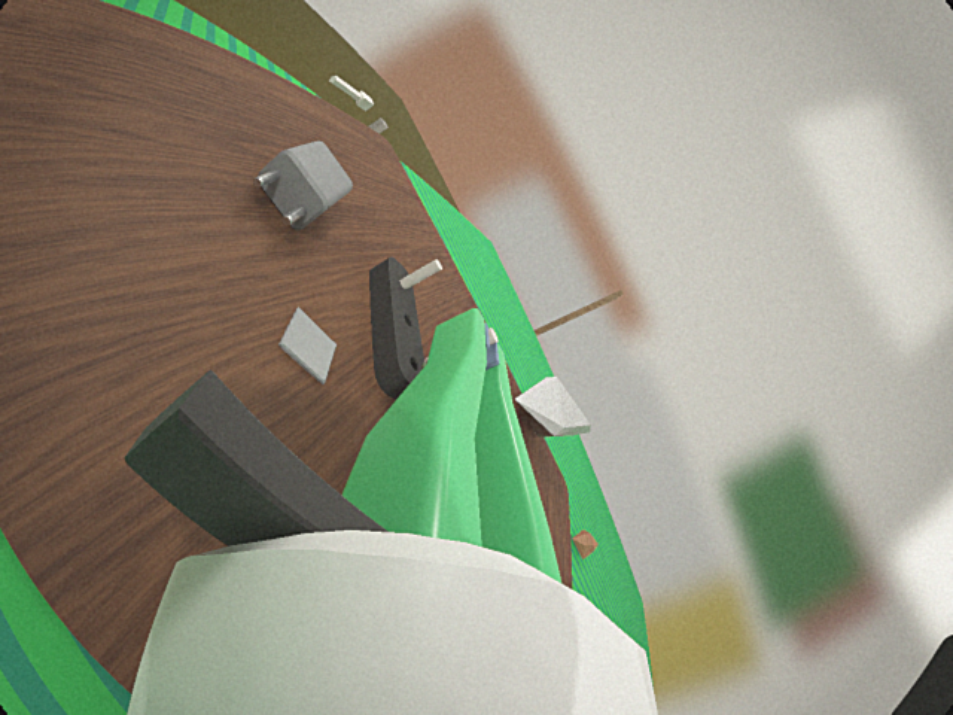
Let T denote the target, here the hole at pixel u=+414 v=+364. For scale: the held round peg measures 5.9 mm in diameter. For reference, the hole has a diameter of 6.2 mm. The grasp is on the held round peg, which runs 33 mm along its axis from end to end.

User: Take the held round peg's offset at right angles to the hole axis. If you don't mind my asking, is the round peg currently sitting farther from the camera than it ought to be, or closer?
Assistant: closer
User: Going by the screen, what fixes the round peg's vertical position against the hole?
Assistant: Bring it higher
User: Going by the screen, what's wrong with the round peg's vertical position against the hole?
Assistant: It's low
